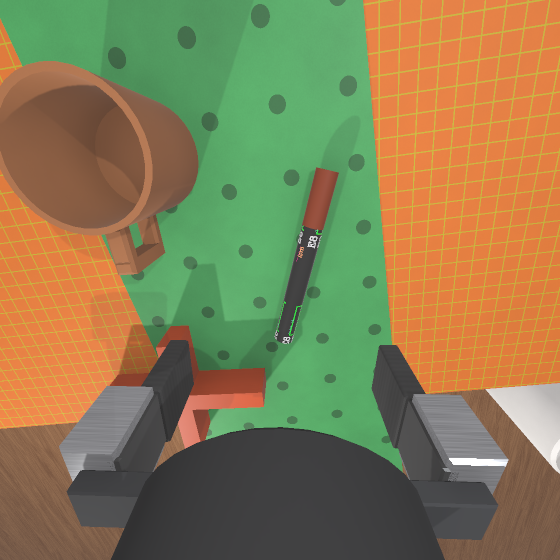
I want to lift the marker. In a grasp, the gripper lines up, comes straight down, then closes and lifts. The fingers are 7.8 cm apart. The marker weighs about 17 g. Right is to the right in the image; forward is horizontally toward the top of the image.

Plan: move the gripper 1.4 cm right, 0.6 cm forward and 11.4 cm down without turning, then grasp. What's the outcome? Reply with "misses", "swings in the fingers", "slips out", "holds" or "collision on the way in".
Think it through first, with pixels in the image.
Open fingertips: (253, 262) and (353, 264)
Their height above the table: 0.7 cm
Way in: clear.
The fingers overlap it by 0.9 cm from their tips.
Width at the pads: 2.0 cm
Once gripped, the pads press on it head-on.
Weight: about 17 g
Center of mass: (303, 263), 0.0 cm horizontally from the middle of where it's gripped
The pads can hold that.
Answer: holds

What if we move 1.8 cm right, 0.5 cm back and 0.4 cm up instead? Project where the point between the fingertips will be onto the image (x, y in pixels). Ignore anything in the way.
(326, 380)

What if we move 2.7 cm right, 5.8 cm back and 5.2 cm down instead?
(324, 384)

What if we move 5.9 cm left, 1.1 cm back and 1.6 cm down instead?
(163, 360)
